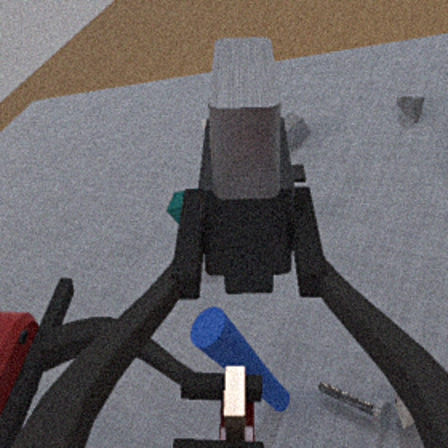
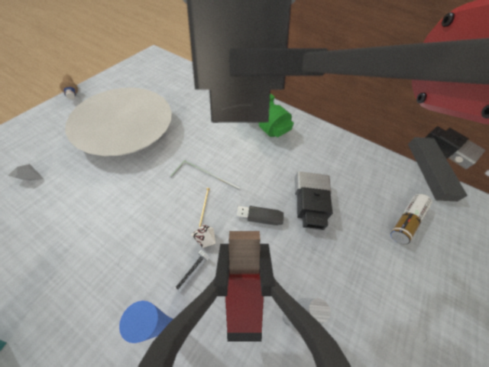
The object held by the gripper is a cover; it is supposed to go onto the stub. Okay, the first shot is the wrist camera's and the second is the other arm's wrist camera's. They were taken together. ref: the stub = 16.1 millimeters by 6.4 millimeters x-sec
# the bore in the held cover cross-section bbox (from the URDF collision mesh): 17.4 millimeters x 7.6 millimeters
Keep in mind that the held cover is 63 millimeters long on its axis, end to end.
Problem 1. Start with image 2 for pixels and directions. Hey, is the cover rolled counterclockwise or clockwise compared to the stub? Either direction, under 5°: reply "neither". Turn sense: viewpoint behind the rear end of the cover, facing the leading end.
neither

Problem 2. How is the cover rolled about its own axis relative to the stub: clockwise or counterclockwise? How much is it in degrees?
1° counterclockwise

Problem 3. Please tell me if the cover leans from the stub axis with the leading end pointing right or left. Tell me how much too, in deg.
0°

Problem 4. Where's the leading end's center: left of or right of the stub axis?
left

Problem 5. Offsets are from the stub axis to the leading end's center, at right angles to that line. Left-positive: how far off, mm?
1.8 mm

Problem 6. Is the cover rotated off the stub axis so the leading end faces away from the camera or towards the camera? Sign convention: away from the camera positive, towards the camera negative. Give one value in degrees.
0

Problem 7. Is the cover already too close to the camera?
No

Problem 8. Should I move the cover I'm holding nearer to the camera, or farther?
I should move it nearer.
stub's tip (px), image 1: x=234, y=389
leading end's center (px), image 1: x=248, y=261
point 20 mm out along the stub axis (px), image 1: x=232, y=351
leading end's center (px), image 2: x=240, y=119
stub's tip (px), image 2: x=244, y=235
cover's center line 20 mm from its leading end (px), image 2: x=239, y=65
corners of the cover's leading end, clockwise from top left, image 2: x=214, y=116, x=265, y=115, x=269, y=122, x=210, y=123
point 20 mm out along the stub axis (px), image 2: x=244, y=202
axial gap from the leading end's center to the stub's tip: 57.8 mm
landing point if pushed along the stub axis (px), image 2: x=241, y=227
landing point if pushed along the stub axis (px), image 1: x=251, y=384
